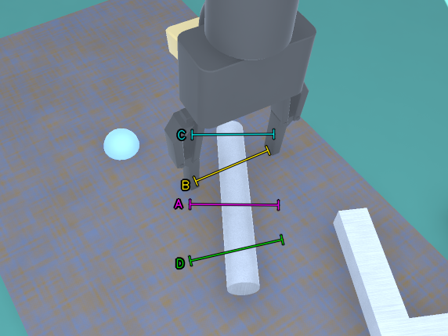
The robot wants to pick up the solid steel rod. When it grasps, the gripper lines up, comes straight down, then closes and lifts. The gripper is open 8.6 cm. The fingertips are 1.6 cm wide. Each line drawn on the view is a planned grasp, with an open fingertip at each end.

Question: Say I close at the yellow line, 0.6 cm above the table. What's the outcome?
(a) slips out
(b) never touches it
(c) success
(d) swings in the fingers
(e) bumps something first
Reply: d
